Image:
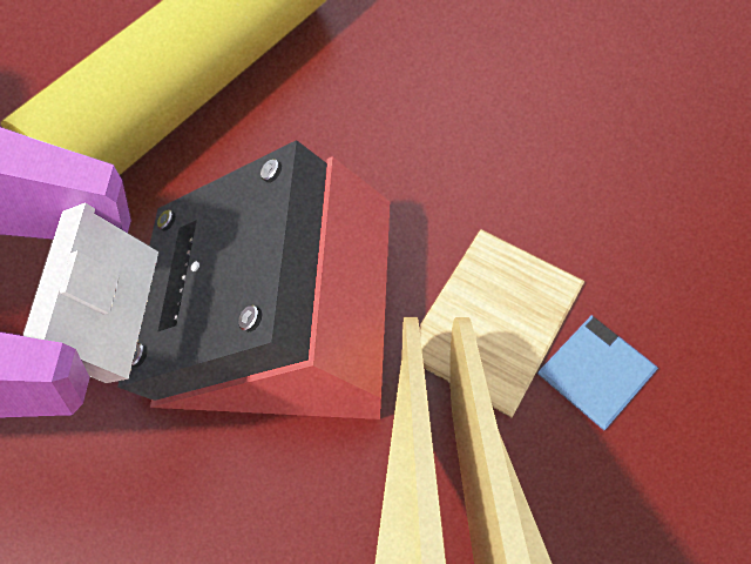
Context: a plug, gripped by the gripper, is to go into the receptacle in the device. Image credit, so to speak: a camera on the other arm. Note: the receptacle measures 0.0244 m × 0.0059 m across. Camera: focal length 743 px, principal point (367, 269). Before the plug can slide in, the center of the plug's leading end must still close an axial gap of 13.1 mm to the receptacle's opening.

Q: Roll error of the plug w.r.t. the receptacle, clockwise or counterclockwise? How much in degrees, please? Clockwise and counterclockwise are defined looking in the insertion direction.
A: 2° clockwise
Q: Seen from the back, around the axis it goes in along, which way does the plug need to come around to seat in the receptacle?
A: Counterclockwise
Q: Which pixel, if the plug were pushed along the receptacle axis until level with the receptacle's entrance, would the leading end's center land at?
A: (193, 341)
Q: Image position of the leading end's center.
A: (134, 316)
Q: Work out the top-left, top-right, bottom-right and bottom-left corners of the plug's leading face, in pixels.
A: (139, 259), (159, 252), (129, 379), (107, 383)
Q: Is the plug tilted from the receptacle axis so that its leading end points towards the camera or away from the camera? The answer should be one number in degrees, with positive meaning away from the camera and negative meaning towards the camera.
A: 4
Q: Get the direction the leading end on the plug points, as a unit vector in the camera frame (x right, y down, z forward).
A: [0.55, 0.43, 0.72]
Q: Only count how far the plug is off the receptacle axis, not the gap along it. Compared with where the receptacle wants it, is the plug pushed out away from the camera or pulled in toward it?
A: Pulled in
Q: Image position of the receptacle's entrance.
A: (177, 274)
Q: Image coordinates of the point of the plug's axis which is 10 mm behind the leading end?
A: (87, 292)
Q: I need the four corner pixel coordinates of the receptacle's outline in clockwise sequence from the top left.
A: (179, 227), (196, 219), (176, 325), (157, 332)
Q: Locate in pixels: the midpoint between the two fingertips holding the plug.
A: (103, 289)
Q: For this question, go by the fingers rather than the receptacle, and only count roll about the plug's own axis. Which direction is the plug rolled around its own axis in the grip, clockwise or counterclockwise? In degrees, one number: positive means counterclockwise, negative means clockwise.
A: 0
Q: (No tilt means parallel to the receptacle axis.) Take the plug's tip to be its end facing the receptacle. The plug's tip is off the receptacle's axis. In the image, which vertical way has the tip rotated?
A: Down
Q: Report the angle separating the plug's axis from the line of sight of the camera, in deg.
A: 57
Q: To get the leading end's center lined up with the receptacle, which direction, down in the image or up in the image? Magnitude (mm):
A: 10.4 mm up
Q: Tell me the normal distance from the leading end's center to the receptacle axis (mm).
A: 19.2
